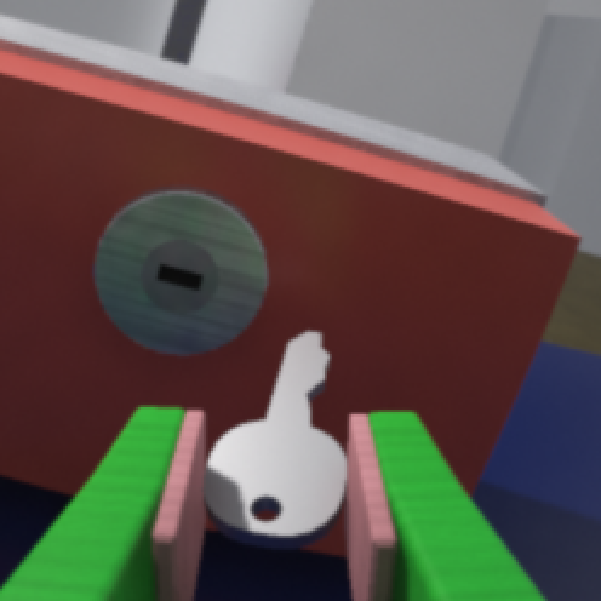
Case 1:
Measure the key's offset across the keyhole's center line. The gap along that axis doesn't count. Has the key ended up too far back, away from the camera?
Yes

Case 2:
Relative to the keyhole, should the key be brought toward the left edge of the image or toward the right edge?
It should be brought toward the left edge.

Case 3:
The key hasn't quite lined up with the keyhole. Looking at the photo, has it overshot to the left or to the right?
It has overshot to the right.

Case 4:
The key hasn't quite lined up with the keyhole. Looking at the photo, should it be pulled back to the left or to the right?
It should be pulled back to the left.

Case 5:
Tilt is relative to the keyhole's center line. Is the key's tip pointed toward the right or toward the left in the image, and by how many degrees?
Toward the right, 14°

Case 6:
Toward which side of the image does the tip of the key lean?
Right

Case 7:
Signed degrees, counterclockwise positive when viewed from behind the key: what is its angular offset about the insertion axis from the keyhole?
+16

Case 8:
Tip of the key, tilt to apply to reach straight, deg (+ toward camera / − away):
-21°

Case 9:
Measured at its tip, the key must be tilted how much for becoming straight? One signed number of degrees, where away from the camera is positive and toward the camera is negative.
+21°
